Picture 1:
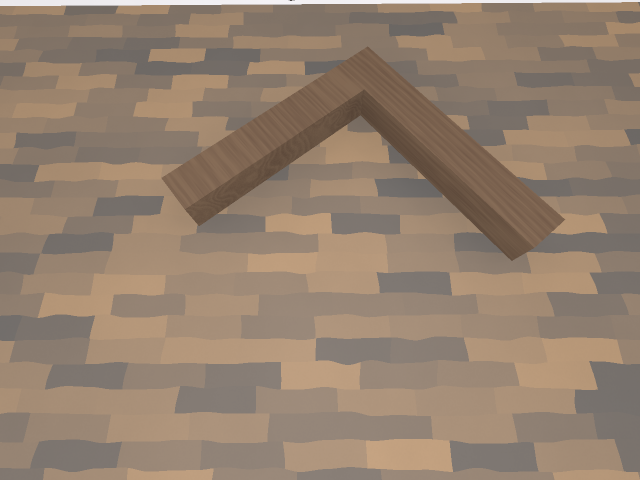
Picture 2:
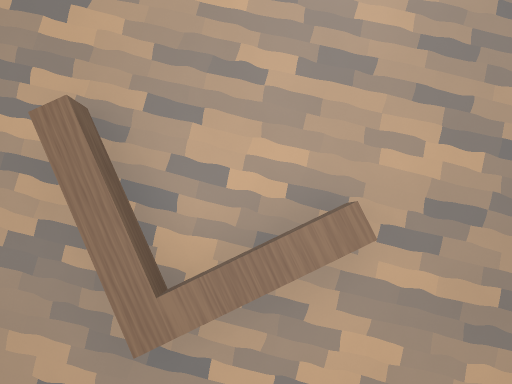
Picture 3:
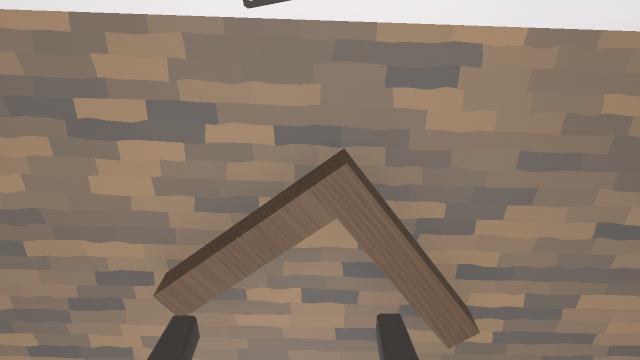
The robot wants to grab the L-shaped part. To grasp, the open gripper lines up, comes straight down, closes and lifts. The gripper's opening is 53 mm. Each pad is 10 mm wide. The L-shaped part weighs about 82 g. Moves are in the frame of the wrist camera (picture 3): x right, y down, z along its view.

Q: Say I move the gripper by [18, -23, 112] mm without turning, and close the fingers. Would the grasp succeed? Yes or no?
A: No

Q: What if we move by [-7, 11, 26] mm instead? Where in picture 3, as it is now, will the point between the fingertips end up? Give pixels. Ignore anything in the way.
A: [273, 330]

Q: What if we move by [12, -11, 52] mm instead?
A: [324, 255]
